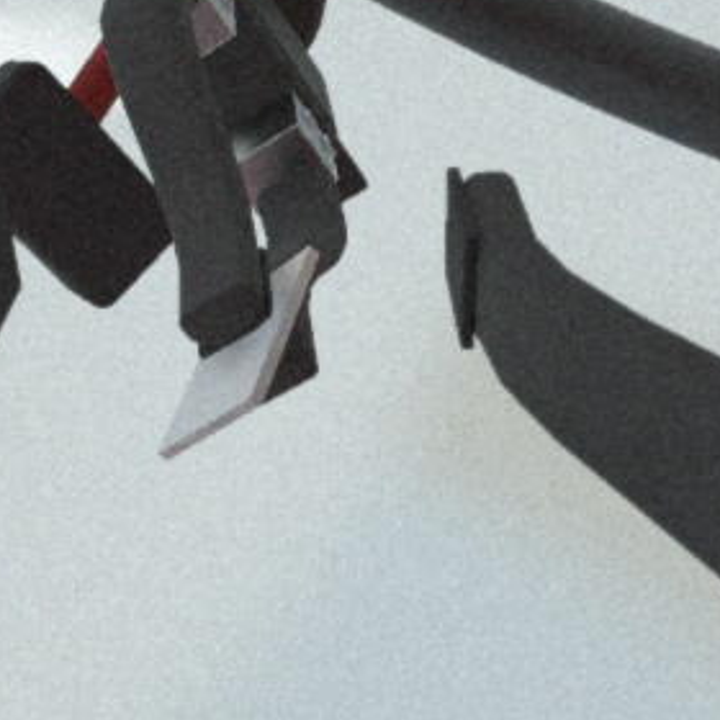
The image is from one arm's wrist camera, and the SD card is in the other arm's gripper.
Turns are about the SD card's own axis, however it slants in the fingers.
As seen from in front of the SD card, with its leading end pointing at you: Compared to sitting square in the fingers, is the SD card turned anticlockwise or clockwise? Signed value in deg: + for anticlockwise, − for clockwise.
17
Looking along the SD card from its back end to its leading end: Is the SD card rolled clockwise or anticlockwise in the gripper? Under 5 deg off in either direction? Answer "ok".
clockwise
